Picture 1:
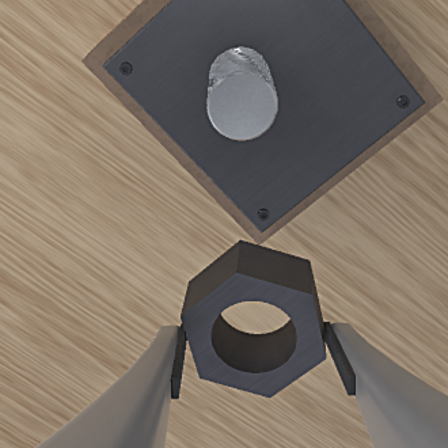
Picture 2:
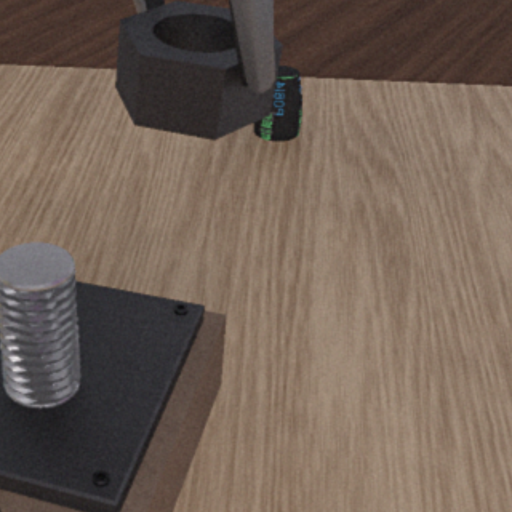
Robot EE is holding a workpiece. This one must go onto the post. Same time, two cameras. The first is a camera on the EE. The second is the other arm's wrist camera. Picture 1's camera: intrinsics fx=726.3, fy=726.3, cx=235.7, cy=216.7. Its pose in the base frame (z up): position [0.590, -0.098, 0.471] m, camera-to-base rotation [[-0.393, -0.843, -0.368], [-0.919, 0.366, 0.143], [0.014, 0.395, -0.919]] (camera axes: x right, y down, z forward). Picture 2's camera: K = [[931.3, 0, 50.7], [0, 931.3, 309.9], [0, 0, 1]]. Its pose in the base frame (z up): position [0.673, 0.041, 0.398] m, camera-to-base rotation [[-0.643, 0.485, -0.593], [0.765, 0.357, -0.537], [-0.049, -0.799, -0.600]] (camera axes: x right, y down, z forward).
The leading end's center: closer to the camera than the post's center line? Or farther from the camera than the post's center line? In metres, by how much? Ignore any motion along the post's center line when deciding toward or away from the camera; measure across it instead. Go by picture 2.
Farther, 0.0247 m

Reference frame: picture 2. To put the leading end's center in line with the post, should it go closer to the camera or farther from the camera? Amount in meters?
Closer, 0.0247 m

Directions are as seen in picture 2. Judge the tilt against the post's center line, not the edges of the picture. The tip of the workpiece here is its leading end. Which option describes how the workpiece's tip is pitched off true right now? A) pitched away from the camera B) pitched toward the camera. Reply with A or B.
A

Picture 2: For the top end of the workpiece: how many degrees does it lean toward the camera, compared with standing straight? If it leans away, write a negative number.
+3°

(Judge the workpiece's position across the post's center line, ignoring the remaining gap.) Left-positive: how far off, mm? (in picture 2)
-37.1 mm

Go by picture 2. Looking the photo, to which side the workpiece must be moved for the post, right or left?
Left

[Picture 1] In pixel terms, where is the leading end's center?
(256, 300)

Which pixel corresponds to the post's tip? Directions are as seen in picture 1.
(242, 107)

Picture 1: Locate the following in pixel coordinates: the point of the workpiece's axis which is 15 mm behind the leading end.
(254, 333)

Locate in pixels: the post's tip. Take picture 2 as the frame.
(33, 263)

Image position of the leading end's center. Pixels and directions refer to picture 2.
(190, 102)

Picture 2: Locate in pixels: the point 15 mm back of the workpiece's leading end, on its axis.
(198, 41)

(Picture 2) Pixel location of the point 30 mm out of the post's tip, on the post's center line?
(25, 147)

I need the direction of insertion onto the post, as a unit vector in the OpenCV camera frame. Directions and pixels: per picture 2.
[0.05, 0.80, 0.60]

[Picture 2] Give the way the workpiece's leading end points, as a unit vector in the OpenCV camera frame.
[-0.02, 0.77, 0.64]

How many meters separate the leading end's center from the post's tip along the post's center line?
0.0282 m

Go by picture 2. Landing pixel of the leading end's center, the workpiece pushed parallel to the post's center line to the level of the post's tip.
(186, 206)

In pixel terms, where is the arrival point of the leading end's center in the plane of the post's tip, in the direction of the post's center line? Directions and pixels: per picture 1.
(252, 253)

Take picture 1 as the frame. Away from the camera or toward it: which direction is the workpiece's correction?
Toward the camera.

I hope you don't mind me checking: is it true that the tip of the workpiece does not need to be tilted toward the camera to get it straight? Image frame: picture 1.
Yes

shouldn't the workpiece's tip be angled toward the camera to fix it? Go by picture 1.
no
